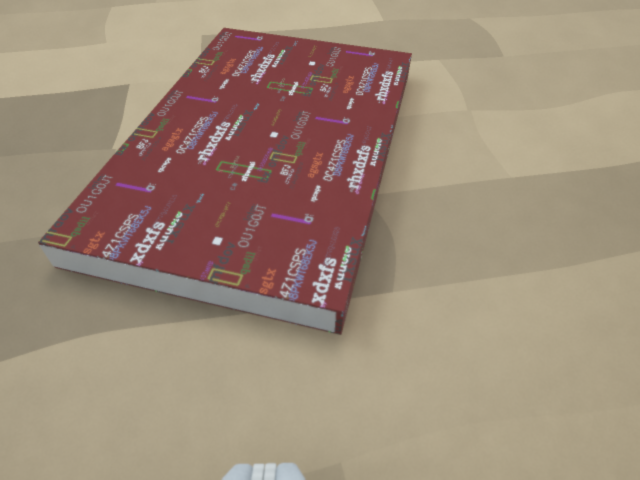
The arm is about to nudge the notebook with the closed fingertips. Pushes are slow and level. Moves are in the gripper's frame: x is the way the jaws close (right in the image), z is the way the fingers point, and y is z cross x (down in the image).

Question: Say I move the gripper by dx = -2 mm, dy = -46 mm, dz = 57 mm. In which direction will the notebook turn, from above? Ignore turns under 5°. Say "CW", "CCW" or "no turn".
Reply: no turn
